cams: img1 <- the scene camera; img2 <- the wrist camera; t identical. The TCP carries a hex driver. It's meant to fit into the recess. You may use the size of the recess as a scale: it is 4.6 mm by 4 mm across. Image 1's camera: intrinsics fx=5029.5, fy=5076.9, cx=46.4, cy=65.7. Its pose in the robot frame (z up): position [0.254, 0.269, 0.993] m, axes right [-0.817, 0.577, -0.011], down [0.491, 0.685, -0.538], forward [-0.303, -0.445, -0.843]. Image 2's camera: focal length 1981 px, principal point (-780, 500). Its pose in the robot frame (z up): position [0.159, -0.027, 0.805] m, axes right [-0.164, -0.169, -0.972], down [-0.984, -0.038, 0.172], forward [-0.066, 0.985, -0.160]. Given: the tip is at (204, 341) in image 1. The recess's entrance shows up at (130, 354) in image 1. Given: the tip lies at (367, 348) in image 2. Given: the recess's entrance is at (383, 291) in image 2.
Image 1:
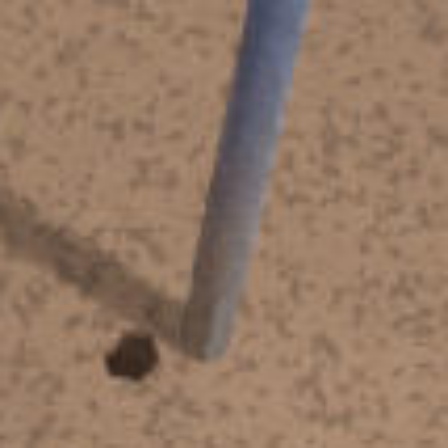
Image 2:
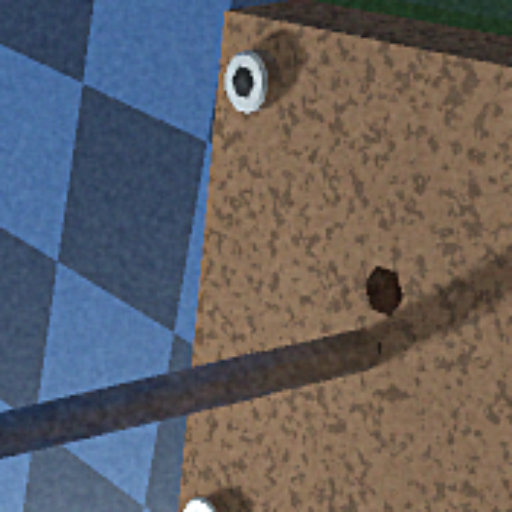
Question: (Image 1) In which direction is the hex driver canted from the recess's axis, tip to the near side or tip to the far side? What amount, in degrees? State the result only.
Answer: 1.5° to the far side
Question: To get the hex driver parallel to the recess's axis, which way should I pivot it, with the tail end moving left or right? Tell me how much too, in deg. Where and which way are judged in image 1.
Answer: 5.1° left
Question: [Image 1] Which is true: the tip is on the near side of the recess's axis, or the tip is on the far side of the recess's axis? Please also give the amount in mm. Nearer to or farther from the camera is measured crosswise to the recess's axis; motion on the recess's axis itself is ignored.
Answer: 1.1 mm to the far side
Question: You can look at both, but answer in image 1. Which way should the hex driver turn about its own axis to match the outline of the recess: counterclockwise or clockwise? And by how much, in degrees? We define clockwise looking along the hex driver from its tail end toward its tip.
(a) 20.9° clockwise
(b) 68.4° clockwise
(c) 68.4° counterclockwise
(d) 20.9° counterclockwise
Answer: d
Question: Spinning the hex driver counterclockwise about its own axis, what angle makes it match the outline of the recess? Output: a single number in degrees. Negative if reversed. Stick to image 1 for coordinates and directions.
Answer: 20.9
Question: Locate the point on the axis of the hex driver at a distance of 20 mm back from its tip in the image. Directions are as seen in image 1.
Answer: (234, 204)
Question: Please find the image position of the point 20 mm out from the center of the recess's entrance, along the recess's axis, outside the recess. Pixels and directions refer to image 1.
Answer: (131, 210)
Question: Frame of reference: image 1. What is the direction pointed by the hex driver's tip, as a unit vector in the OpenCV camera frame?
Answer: [-0.08, 0.51, 0.86]
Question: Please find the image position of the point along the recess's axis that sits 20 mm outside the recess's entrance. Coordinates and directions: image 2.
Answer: (176, 328)
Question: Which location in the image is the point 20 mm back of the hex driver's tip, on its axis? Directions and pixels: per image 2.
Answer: (154, 399)
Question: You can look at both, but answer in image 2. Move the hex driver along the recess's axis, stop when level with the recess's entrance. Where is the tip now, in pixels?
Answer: (370, 348)
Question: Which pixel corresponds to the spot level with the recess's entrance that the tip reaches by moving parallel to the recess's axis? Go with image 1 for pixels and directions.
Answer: (204, 343)
